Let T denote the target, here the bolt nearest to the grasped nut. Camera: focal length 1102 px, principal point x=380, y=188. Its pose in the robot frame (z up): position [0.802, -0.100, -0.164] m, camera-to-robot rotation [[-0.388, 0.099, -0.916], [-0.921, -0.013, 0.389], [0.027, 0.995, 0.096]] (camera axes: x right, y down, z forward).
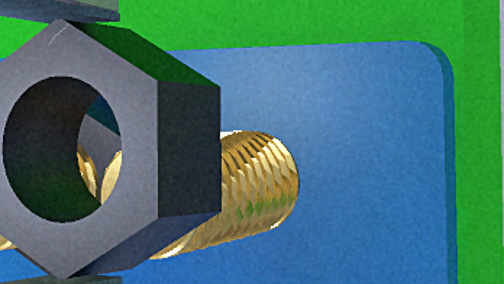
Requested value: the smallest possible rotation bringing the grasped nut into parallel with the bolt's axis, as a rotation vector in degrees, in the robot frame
[0, -4, 1]
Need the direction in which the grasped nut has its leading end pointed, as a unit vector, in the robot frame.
[-1.00, 0.01, 0.07]
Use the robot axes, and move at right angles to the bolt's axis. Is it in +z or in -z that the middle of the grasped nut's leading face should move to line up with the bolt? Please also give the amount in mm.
8.9 mm +z
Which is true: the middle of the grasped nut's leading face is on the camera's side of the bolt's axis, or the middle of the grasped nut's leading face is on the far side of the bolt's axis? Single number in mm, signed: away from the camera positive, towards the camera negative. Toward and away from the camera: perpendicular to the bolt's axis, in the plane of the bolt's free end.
-3.9
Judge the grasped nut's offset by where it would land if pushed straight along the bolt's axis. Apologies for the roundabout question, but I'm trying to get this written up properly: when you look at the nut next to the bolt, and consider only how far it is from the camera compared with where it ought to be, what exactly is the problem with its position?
It's too close to the camera
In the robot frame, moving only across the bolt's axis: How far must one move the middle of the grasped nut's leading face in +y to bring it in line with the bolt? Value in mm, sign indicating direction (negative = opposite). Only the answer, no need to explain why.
2.7
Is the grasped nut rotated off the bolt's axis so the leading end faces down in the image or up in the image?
Down
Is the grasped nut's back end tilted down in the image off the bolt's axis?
No
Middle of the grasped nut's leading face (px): x=132, y=149
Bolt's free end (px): x=147, y=201
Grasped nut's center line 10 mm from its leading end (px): x=91, y=149
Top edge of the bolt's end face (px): x=138, y=146
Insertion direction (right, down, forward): [0.39, -0.10, 0.92]
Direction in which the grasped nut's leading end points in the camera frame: [0.38, -0.03, 0.92]
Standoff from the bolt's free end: 7.2 mm
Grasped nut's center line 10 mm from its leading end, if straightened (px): x=91, y=154
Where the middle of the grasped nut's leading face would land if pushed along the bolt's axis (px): x=158, y=146
